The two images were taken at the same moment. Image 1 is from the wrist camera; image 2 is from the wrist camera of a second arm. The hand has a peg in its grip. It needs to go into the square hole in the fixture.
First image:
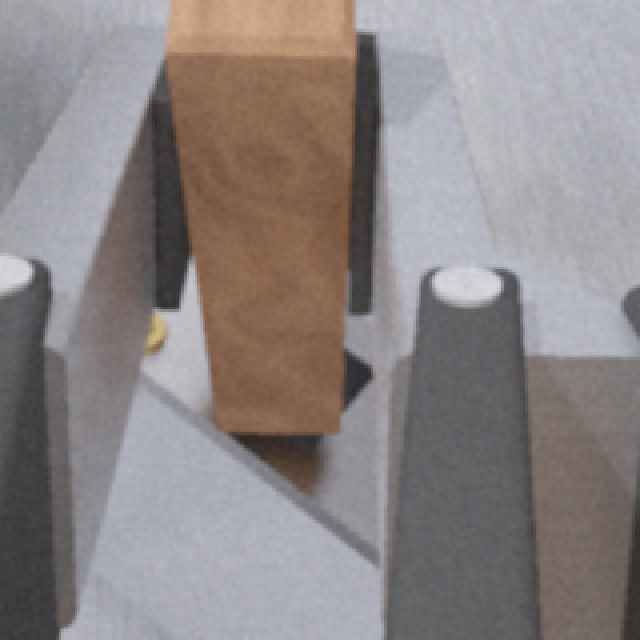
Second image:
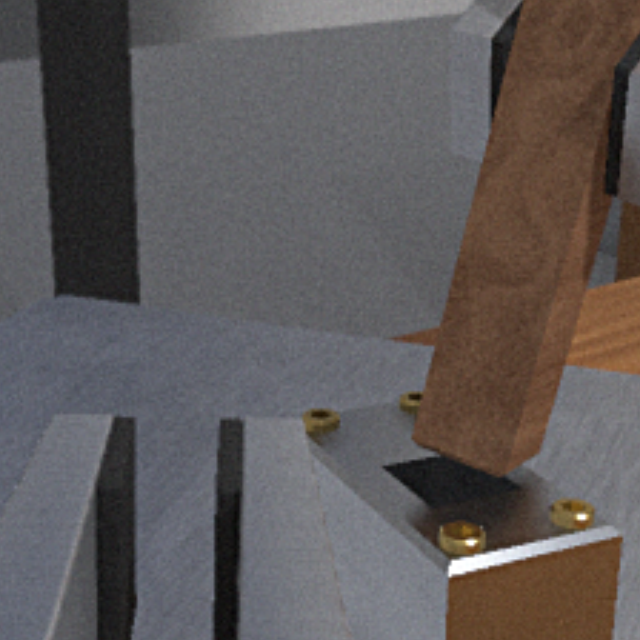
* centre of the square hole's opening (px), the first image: (297, 376)
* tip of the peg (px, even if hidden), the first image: (281, 377)
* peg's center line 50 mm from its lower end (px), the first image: (273, 188)
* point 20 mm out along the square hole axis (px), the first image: (319, 290)
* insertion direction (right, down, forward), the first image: [-0.16, 0.73, 0.66]
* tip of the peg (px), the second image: (474, 452)
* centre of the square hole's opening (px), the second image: (450, 477)
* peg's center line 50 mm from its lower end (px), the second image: (556, 150)
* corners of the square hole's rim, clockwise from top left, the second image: (381, 466), (468, 449), (522, 488), (431, 508)
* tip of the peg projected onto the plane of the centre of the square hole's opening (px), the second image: (473, 474)
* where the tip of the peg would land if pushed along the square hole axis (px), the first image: (277, 393)
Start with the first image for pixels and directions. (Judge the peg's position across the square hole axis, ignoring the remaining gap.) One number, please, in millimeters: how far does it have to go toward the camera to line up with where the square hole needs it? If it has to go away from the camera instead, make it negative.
-3.5 mm
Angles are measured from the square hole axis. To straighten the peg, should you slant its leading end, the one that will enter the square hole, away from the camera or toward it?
toward
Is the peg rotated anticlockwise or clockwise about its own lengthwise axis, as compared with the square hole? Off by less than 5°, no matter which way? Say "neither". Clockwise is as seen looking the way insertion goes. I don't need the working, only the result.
anticlockwise
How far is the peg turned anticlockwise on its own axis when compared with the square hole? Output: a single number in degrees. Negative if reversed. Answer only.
+35.6
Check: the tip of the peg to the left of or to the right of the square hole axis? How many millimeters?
left, 2.1 mm
